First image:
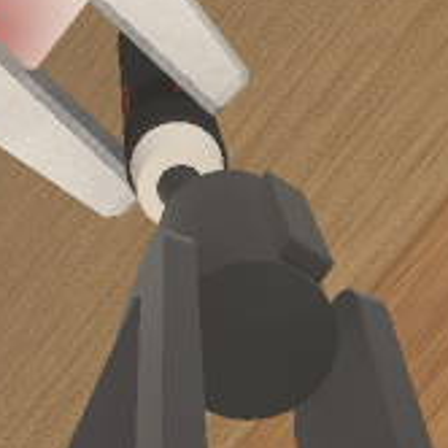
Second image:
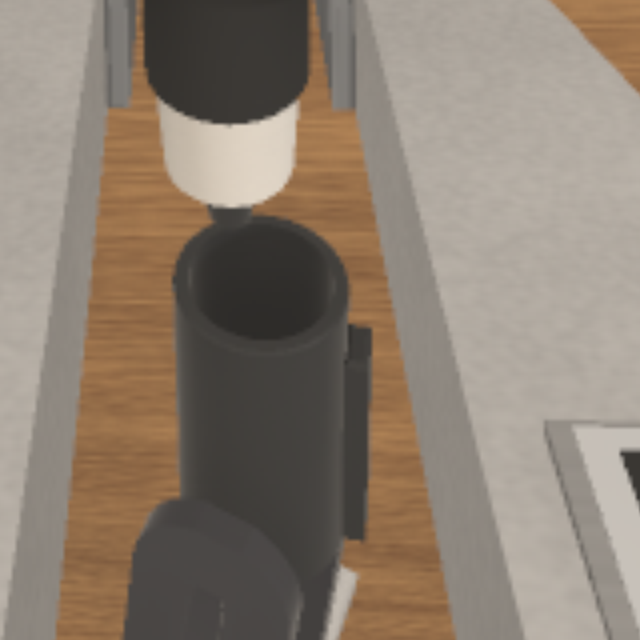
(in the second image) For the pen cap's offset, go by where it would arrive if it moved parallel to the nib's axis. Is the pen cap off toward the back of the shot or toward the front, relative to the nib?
Toward the back
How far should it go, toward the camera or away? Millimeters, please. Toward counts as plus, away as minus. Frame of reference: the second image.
+4 mm
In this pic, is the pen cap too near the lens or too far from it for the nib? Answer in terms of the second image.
Too far
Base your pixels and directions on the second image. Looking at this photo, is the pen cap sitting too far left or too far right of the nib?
It's sitting too far right.
